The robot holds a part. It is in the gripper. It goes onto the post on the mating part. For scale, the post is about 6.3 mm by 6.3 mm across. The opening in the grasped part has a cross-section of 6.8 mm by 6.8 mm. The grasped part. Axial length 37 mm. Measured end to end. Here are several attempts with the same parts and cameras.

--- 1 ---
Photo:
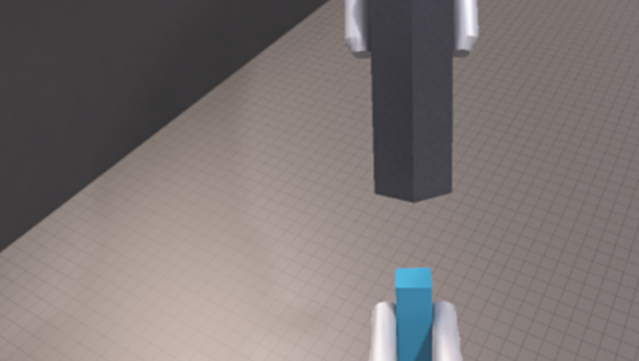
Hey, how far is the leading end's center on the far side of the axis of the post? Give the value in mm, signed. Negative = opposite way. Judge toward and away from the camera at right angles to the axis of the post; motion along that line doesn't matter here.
0.0

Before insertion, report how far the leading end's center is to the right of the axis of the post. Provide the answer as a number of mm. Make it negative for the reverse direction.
0.0

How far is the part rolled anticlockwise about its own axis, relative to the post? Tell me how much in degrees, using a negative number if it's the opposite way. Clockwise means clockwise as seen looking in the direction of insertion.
0.0

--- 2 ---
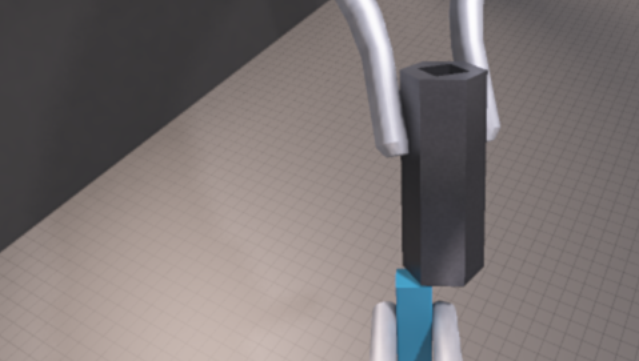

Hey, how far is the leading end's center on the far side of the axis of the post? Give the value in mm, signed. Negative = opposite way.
3.2

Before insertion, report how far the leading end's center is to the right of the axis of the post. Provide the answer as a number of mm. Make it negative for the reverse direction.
5.2

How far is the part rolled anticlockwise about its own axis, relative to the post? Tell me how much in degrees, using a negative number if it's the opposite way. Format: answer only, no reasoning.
26.1

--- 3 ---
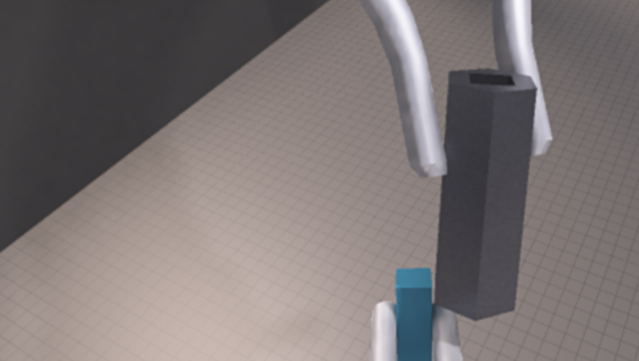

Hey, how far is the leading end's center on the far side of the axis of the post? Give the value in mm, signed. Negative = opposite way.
-6.8

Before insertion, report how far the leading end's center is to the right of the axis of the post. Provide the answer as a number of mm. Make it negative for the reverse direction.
10.2

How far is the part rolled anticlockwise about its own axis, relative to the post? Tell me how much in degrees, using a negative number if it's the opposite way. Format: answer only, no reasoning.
-3.9

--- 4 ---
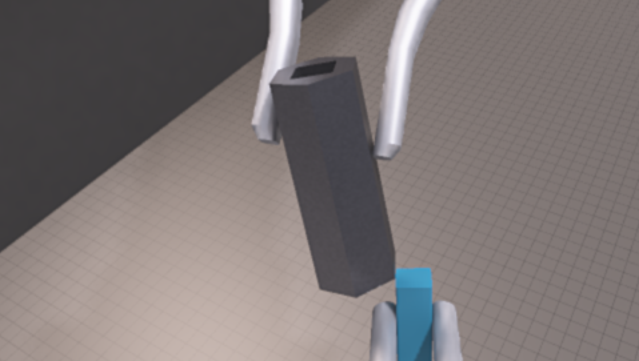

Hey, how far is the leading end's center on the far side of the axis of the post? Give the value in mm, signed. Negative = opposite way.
-2.5

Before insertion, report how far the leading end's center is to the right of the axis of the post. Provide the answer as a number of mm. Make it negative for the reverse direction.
-9.5

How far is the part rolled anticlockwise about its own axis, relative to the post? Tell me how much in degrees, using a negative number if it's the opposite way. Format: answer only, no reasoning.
-0.3

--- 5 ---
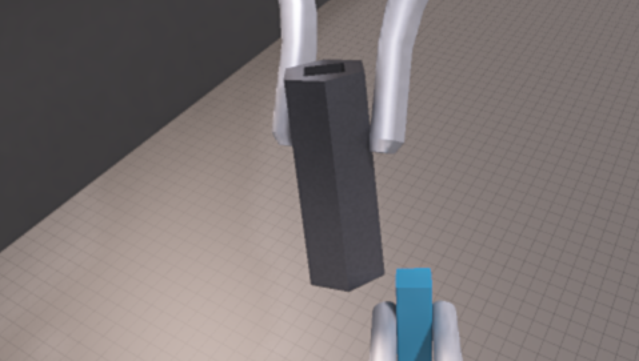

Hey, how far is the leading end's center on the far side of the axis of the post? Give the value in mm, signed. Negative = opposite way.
1.3

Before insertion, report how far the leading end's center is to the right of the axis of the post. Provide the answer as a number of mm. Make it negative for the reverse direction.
-11.7

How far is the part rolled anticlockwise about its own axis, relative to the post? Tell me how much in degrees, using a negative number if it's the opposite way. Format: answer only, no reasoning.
7.0

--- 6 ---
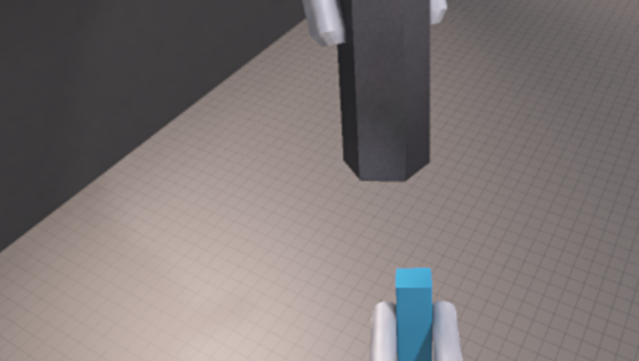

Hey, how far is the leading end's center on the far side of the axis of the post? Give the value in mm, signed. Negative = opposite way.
0.7

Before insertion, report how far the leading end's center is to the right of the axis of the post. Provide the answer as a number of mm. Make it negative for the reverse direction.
-4.4

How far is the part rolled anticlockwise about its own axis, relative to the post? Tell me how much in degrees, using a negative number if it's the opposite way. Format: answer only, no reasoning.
25.8

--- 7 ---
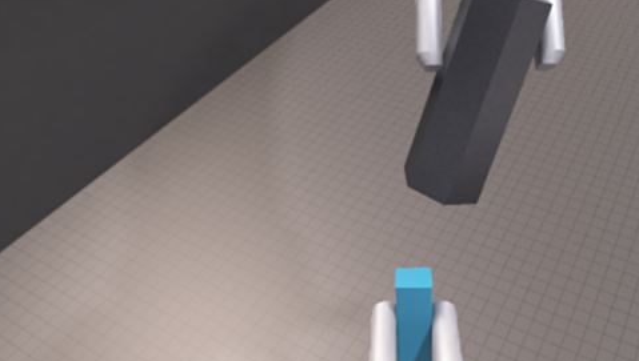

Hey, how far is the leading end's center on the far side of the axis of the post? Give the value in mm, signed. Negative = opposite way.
4.4

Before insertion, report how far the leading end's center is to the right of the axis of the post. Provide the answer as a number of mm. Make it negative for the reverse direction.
4.6

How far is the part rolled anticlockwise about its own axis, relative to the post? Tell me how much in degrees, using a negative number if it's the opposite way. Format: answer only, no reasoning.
4.3

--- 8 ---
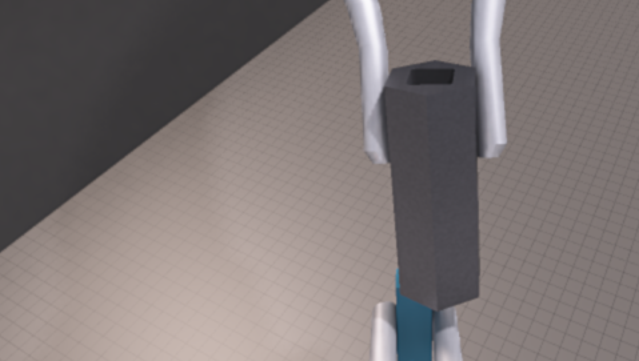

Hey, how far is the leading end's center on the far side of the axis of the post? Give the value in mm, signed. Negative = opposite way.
-5.5

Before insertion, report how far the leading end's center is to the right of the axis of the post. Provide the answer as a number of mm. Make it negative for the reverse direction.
4.7

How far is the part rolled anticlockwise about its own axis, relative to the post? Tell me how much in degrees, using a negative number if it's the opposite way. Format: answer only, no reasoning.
-8.0
